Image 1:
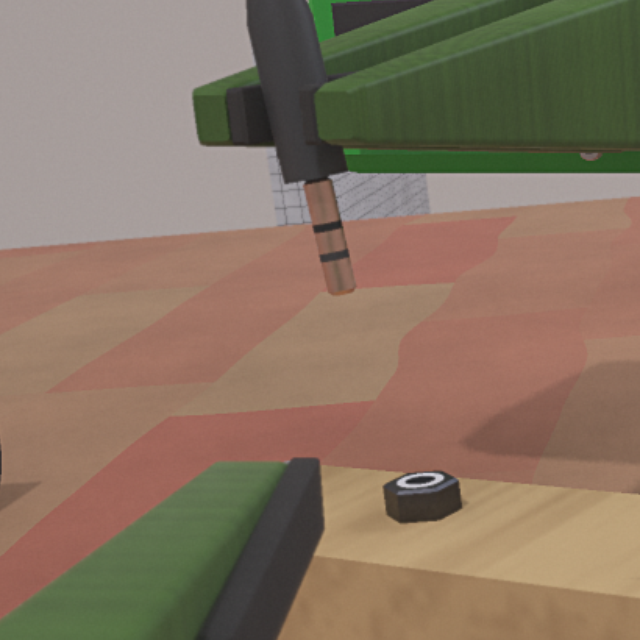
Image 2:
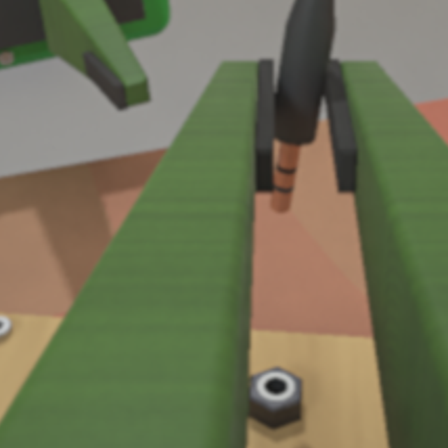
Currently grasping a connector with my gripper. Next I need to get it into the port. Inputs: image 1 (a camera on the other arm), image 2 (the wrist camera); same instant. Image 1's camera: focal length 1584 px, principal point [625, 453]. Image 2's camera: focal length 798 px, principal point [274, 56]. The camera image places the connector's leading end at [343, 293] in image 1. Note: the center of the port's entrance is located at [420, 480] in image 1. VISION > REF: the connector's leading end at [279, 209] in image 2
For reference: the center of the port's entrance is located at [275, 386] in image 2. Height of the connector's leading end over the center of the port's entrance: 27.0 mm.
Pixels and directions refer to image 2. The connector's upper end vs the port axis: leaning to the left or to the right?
Right
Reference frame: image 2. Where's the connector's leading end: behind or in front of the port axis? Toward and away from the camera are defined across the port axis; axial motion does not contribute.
Behind
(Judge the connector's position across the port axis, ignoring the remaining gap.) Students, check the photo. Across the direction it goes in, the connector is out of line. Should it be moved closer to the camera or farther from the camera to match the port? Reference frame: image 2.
Closer
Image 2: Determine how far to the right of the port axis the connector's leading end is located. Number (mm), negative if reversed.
-0.5
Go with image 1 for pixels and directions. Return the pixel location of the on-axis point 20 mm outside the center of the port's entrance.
[401, 330]
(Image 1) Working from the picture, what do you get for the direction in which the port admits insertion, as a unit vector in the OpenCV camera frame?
[0.09, 0.96, 0.27]
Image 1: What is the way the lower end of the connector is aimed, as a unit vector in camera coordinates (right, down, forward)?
[0.19, 0.96, 0.22]
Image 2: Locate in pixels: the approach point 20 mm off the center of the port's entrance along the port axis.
[279, 286]
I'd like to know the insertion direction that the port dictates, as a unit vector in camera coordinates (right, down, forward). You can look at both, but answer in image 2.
[-0.03, 0.93, 0.36]
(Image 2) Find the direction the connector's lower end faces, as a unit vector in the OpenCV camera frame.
[-0.14, 0.92, 0.36]
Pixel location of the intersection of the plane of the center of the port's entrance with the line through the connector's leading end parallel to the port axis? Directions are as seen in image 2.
[274, 340]
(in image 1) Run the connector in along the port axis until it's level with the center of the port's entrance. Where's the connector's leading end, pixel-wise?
[372, 506]
